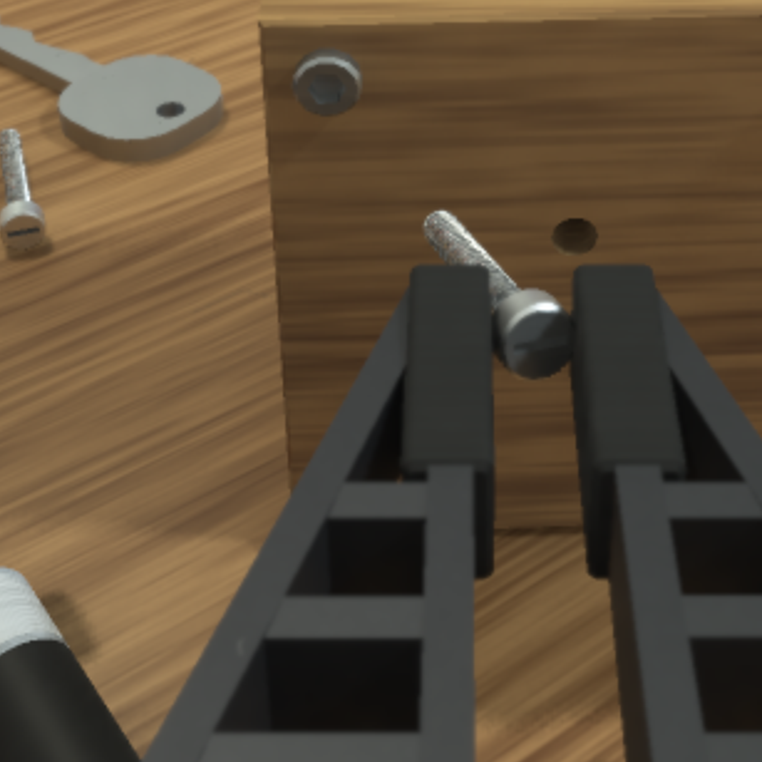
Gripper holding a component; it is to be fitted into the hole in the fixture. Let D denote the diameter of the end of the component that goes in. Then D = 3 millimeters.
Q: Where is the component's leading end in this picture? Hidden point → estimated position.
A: x=439, y=226

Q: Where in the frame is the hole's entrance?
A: x=574, y=237

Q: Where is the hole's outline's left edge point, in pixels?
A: x=551, y=239

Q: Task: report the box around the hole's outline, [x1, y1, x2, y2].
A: [551, 218, 597, 255]

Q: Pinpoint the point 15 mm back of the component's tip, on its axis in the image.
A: x=502, y=300

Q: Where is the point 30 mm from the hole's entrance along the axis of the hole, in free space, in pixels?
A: x=618, y=487

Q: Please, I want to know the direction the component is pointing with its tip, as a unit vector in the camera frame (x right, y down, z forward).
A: [-0.32, -0.21, 0.92]

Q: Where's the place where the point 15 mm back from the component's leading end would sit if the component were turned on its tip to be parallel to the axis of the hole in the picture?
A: x=446, y=350

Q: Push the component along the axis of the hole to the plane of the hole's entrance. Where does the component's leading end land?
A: x=435, y=159

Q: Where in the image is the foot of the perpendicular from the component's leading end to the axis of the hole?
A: x=587, y=307

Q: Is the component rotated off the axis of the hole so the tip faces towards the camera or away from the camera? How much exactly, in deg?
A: 12.4 degrees away

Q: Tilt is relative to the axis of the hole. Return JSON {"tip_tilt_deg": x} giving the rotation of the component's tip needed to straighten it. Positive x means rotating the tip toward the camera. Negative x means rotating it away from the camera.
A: {"tip_tilt_deg": 12.4}

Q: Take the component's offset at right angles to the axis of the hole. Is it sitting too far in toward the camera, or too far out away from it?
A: Too far in toward the camera

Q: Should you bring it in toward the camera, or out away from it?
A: Out away from it

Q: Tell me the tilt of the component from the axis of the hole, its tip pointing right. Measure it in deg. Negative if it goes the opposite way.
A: -17.6

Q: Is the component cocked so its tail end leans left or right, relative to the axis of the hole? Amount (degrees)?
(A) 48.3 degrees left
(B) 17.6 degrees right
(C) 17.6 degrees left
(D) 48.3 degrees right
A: B

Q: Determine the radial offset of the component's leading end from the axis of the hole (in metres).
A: 0.0151
